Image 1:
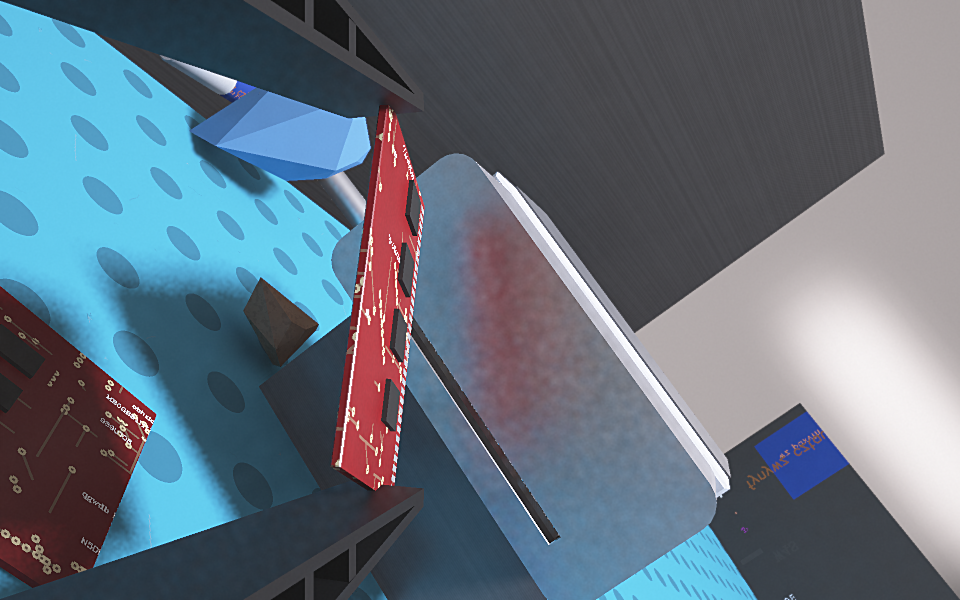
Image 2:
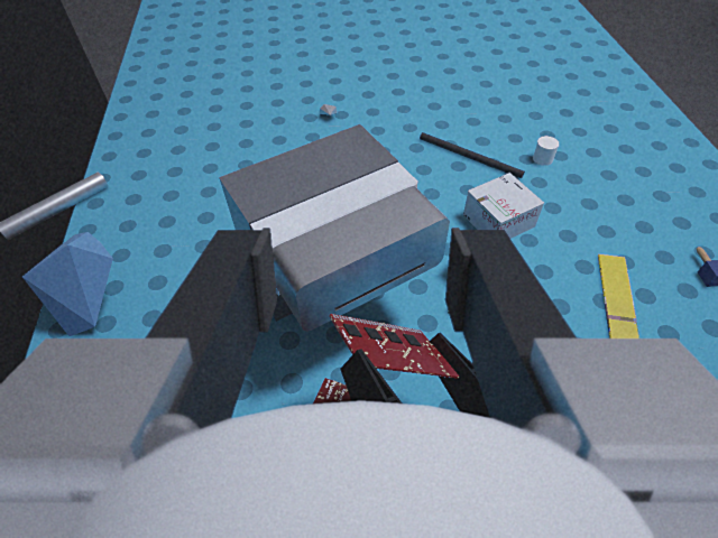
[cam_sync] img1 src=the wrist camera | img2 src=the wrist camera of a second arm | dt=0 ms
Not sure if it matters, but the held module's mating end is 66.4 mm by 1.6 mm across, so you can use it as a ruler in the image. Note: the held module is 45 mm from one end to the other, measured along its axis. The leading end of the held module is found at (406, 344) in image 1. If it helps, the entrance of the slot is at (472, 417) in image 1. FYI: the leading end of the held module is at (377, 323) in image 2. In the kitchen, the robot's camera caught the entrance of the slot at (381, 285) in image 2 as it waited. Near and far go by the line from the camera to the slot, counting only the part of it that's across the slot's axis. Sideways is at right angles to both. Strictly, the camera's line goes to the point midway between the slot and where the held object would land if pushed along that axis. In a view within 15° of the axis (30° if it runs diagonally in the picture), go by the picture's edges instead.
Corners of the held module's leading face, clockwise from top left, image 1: (417, 211), (424, 211), (393, 496), (385, 495)
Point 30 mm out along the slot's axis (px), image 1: (432, 426)
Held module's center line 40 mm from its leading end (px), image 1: (367, 274)
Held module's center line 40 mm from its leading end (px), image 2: (408, 366)
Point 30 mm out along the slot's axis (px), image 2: (408, 319)
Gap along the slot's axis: 24 mm
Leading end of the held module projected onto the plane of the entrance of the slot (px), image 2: (356, 295)
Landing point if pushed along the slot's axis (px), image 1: (440, 347)
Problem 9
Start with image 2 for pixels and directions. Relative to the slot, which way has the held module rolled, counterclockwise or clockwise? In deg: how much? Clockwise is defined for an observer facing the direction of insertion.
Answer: Clockwise, 36.8°
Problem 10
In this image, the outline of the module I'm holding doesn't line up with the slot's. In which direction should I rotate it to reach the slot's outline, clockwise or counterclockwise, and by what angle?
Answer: Counterclockwise, 36.8°.
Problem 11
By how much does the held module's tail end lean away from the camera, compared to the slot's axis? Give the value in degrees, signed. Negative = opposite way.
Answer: -19.1
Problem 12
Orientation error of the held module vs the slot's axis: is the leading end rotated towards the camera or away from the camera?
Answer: Away
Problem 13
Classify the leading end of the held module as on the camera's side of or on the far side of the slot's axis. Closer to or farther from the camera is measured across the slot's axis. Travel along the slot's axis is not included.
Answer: Camera's side
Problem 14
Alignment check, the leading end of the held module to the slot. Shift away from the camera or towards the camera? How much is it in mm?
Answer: Away, 10 mm
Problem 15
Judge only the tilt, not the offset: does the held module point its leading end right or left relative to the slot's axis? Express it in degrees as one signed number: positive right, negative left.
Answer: 0.0
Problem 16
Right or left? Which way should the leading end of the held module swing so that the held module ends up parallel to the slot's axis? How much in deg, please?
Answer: 0.0°
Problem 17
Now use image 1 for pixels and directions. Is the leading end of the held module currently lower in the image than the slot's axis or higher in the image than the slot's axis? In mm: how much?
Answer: Higher, 17 mm
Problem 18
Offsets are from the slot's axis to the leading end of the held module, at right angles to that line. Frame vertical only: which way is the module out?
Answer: Toward the top
